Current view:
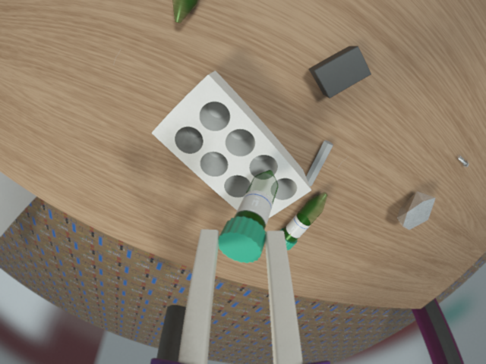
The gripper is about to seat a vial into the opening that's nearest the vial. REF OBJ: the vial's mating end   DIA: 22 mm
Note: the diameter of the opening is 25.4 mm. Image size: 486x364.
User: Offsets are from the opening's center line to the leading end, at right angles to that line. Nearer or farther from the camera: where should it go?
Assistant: nearer
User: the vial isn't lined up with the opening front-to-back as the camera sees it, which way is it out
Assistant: back, away from the camera
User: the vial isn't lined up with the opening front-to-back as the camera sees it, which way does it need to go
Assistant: forward, toward the camera
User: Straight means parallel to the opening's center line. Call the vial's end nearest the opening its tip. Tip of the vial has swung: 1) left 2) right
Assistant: 2
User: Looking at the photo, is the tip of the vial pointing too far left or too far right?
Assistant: It's pointing too far right.
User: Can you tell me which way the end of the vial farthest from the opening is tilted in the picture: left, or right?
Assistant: Left
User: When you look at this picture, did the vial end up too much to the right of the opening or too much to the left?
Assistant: right
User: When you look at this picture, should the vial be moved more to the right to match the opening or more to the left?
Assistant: left
